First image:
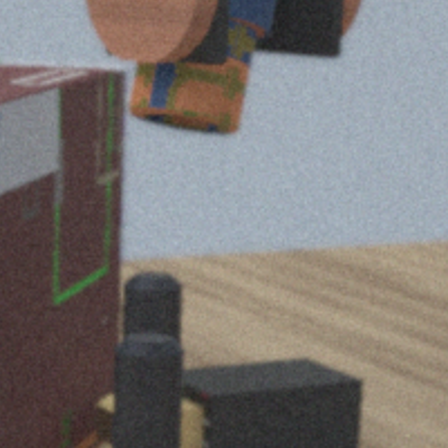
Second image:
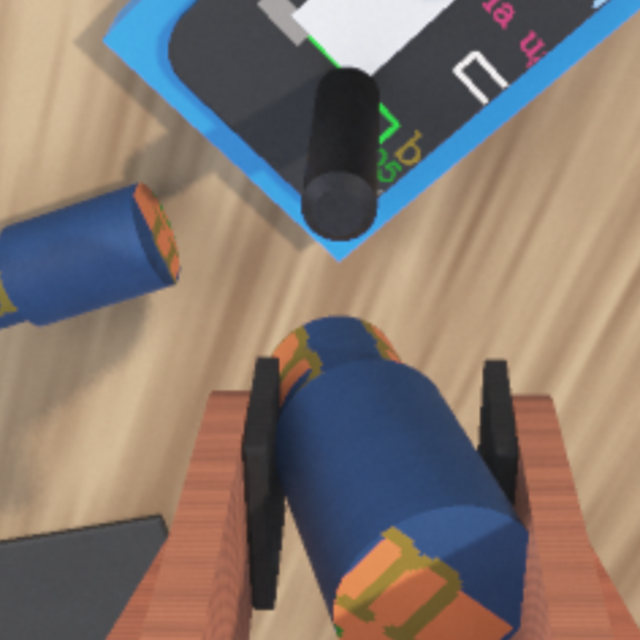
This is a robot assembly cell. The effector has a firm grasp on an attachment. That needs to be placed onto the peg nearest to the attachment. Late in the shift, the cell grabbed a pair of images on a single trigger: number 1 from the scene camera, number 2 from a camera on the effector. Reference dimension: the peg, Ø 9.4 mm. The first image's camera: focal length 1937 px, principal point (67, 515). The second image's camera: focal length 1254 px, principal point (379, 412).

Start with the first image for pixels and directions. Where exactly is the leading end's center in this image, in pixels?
(182, 122)

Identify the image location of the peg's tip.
(149, 337)

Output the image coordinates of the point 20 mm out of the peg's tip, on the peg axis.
(154, 187)

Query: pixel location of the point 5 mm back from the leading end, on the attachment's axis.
(190, 83)

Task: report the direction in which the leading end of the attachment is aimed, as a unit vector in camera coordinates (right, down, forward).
[-0.18, 0.98, 0.06]

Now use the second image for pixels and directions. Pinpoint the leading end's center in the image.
(330, 376)

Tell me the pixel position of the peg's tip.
(338, 213)

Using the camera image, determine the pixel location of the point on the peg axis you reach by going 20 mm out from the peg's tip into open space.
(332, 296)

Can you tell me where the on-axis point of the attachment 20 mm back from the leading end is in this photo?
(383, 482)

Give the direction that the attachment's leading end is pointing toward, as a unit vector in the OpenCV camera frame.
[-0.27, -0.51, 0.82]

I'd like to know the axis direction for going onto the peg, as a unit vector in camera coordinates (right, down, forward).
[0.01, -0.58, 0.82]

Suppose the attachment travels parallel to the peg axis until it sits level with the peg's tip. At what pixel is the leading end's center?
(340, 247)

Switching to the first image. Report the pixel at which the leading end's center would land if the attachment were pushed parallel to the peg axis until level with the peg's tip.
(175, 343)

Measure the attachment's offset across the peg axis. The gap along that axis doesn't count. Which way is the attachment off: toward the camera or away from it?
Toward the camera, 3.1 mm.

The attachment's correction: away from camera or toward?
Away from the camera.

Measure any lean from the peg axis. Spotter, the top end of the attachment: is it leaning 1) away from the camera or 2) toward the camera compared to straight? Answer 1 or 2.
1

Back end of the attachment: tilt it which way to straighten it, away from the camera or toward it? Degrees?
Toward the camera, 14°
